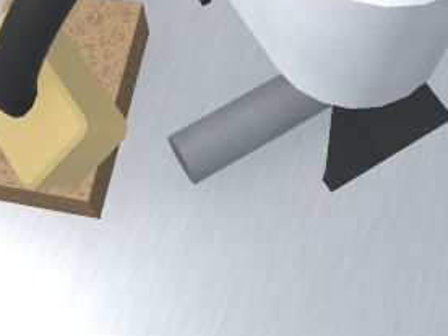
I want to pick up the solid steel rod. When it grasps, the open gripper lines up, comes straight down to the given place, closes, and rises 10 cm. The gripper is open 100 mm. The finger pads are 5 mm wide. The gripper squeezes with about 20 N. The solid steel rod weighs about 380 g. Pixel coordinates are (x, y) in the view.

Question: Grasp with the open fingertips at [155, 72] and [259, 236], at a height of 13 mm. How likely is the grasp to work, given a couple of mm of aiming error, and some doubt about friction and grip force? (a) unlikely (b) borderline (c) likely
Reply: b
